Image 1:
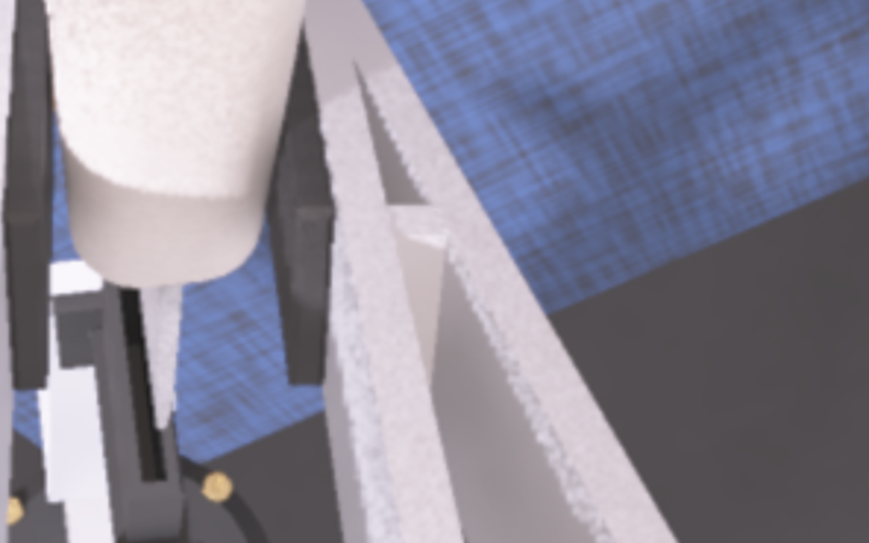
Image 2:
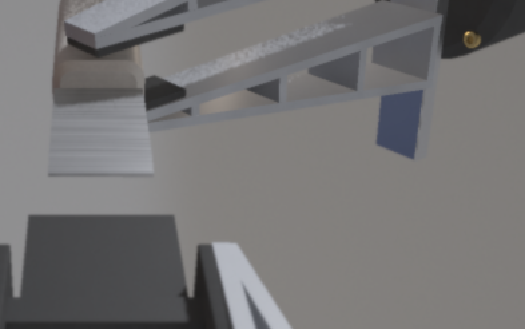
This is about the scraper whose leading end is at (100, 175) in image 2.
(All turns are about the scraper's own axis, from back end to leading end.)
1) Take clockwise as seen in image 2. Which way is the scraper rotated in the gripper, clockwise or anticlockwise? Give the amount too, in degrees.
clockwise, 6°

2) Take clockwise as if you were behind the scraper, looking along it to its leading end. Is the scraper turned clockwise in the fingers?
no
